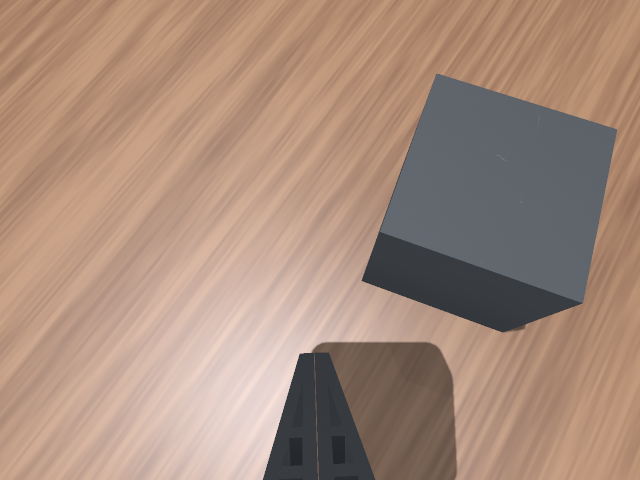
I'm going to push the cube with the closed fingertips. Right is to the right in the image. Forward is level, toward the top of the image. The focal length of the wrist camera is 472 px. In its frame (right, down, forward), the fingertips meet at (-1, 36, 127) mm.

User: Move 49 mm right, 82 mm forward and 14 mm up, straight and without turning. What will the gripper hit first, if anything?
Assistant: The cube
